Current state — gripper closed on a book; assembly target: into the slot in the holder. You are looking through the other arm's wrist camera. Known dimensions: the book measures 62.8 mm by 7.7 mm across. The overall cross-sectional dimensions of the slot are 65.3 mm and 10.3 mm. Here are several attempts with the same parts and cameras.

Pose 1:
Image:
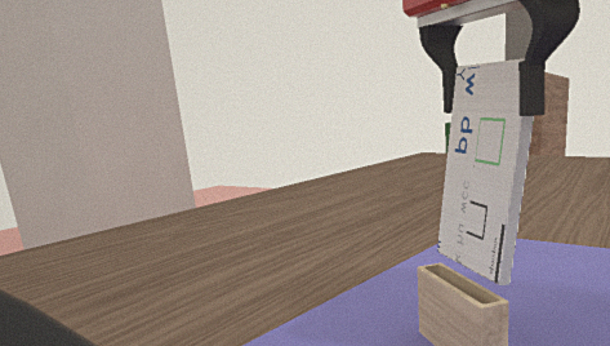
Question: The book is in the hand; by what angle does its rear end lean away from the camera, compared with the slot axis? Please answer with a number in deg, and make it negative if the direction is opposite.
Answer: 4
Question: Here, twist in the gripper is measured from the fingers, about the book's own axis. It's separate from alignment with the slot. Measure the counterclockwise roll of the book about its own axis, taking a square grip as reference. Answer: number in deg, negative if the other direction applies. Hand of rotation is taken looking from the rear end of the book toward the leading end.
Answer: 0
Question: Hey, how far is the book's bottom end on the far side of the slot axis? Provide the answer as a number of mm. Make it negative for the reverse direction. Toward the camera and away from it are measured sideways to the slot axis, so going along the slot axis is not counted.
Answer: -0.1
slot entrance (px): (458, 282)

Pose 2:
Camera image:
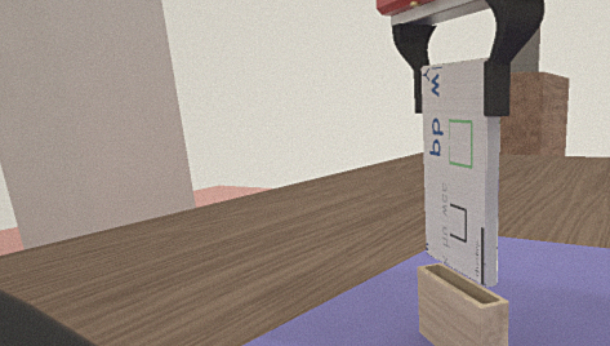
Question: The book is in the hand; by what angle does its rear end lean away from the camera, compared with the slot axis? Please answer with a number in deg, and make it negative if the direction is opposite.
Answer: 0
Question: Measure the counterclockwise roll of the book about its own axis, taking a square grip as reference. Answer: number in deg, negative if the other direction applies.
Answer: 0
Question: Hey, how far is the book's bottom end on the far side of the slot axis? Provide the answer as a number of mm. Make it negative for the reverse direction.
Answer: 0.0
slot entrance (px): (458, 282)

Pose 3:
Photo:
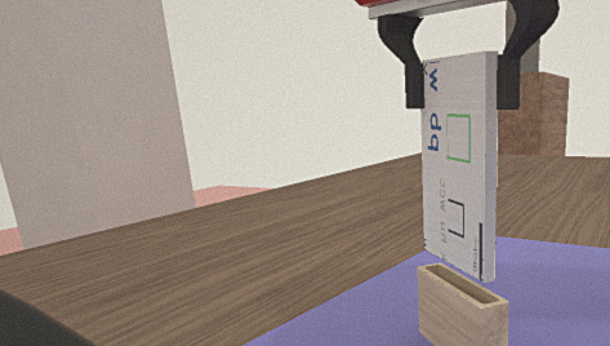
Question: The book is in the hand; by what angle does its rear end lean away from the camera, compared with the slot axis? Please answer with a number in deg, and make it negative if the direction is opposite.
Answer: 0
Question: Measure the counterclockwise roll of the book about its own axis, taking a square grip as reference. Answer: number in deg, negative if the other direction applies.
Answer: -14
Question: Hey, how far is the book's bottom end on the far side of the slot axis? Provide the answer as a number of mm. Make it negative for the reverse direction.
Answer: -0.6
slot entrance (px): (458, 282)

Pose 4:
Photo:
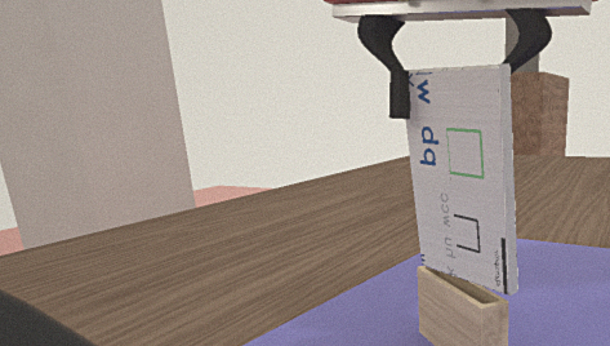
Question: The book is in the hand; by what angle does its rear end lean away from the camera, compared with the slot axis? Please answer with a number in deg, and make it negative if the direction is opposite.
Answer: -5
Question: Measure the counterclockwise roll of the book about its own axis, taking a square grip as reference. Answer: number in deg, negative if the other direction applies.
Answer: -19
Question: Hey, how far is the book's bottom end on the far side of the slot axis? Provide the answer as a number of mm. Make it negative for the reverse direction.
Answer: -7.6
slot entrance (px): (458, 282)

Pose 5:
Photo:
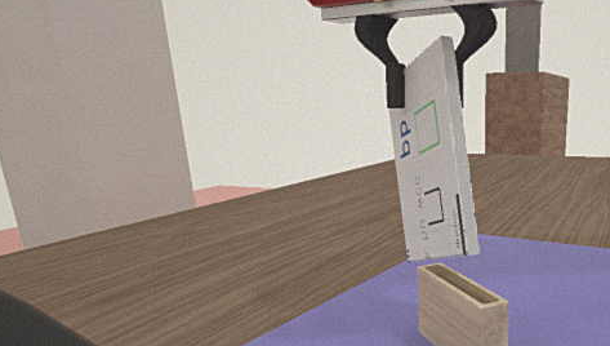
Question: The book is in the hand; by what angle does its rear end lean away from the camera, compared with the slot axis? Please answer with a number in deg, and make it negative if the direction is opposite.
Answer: 17
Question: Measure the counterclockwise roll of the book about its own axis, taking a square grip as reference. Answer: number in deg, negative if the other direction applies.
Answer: -29
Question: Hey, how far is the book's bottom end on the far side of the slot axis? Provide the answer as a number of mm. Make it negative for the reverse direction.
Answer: -3.9
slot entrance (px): (458, 282)

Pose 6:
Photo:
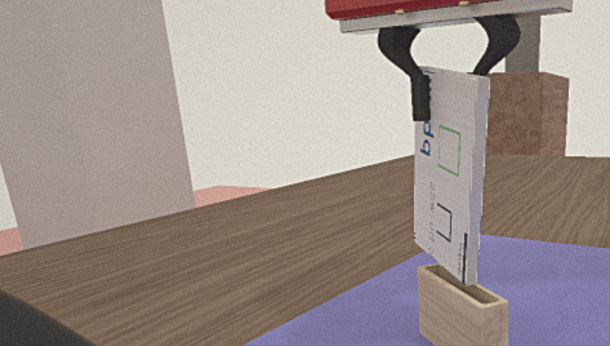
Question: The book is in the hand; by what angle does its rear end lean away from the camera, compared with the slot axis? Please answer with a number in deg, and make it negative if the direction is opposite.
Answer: -7
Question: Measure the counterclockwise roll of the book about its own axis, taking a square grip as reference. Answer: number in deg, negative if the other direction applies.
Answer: -31
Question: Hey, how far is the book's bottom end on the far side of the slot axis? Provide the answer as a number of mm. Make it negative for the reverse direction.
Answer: 19.8
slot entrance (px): (458, 282)

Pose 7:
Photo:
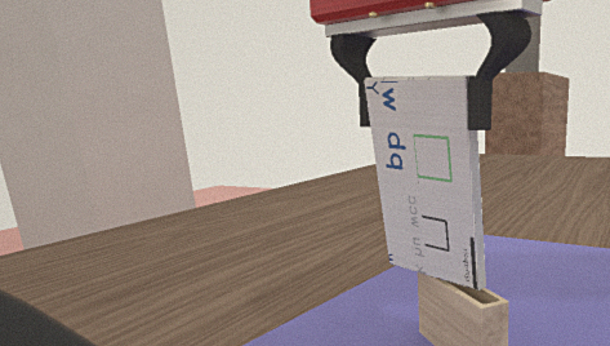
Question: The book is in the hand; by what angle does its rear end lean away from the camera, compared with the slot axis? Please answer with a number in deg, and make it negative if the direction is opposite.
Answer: -6
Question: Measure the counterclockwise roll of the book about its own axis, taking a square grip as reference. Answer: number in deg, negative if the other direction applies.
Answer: 0
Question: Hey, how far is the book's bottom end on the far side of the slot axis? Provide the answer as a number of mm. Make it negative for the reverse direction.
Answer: 6.4
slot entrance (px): (458, 282)
